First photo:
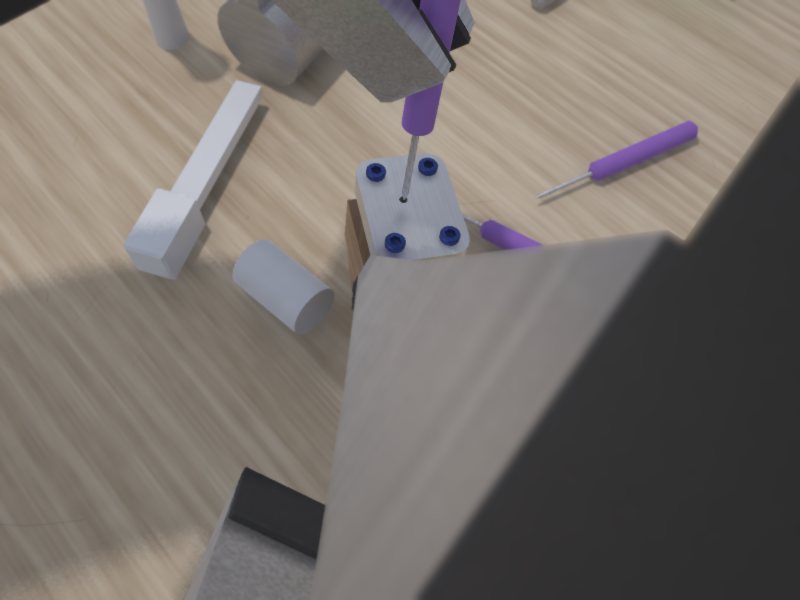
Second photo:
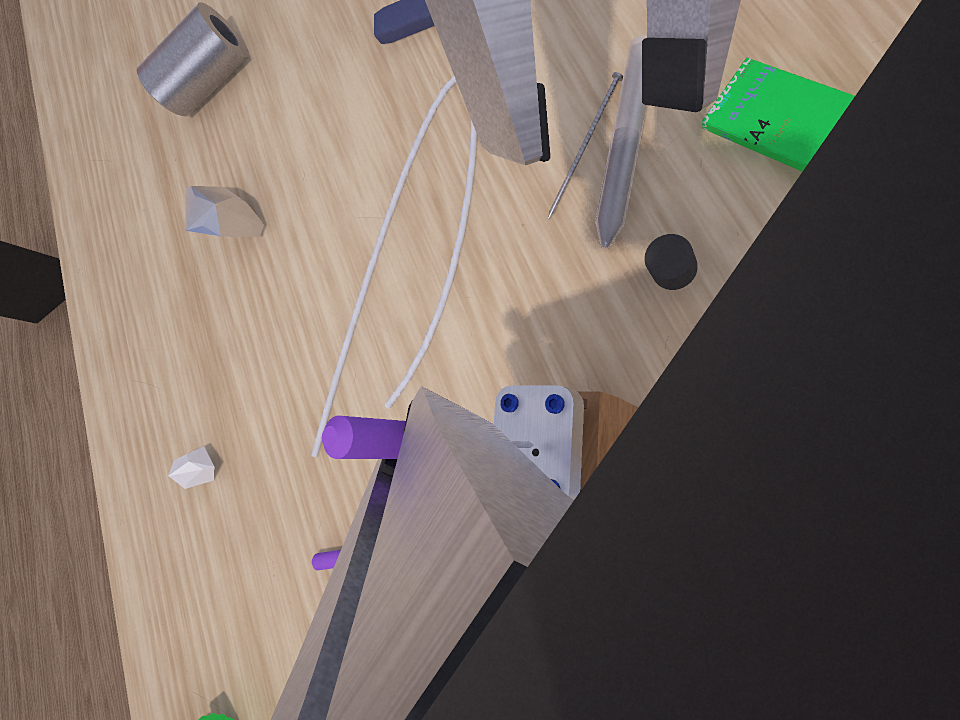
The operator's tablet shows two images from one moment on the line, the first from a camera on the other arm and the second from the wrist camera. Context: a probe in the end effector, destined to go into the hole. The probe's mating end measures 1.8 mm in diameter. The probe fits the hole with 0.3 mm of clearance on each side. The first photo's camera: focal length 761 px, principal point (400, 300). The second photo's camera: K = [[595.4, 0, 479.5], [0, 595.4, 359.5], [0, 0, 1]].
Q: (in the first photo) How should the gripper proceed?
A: Shift the probe 2.1 mm farther from the camera. Then slide it straight in.
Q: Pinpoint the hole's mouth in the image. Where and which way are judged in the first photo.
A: (403, 199)
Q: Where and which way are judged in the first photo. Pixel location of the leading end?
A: (403, 199)
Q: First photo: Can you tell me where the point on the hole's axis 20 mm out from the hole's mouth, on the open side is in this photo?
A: (412, 150)
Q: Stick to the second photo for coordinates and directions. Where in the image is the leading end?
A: (533, 445)
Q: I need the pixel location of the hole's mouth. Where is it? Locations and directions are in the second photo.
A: (535, 452)
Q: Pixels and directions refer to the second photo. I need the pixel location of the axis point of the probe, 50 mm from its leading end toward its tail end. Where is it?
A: (423, 440)
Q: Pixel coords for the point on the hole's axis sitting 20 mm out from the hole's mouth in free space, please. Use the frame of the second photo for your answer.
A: (500, 449)
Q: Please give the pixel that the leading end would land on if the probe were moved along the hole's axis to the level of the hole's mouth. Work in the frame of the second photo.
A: (537, 445)
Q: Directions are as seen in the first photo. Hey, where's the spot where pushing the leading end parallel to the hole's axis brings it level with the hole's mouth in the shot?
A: (402, 205)
